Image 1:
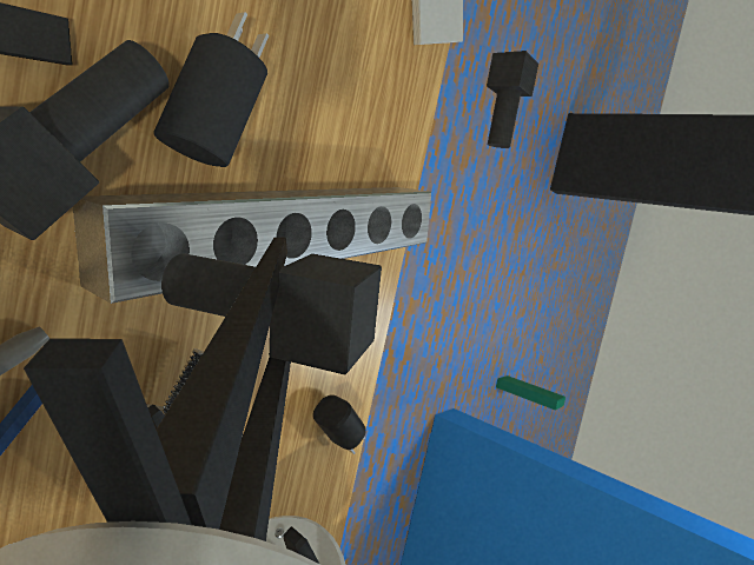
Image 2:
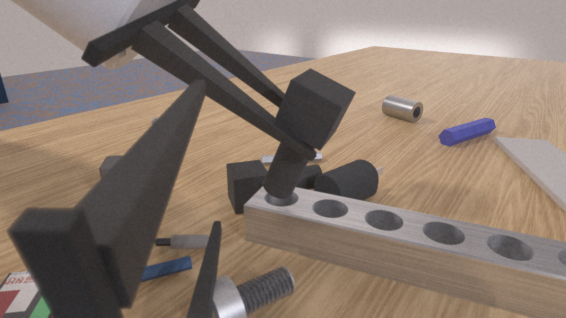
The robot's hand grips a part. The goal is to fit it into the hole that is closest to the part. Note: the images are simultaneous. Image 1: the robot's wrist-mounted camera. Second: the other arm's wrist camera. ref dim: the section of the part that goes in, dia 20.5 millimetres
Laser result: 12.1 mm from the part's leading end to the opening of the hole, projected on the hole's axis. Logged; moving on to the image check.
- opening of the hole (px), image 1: (161, 252)
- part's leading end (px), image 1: (180, 279)
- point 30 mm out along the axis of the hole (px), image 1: (203, 267)
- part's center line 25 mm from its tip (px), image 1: (236, 291)
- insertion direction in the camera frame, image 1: [-0.77, -0.21, 0.60]
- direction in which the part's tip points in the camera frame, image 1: [-0.95, -0.17, 0.25]
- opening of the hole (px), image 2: (281, 197)
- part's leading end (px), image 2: (277, 187)
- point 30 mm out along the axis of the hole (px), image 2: (282, 157)
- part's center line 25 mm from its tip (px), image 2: (291, 158)
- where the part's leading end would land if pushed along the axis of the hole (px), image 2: (277, 203)
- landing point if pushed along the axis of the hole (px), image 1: (164, 273)

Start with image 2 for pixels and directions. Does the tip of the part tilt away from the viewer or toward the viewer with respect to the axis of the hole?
away

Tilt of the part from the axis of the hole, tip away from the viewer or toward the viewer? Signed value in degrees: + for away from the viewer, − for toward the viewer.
+10.9

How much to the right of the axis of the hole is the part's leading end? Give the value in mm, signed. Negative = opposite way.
-2.7

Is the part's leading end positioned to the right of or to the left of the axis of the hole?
left

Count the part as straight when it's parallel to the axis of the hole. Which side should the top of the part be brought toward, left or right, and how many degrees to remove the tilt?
Left, 19.7°

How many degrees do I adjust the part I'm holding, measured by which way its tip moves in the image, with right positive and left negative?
19.7°

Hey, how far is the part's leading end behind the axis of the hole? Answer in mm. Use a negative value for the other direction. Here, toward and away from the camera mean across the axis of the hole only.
-8.3

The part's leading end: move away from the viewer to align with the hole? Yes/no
yes

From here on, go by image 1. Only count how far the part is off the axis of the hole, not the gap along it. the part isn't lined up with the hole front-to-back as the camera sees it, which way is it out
back, away from the camera
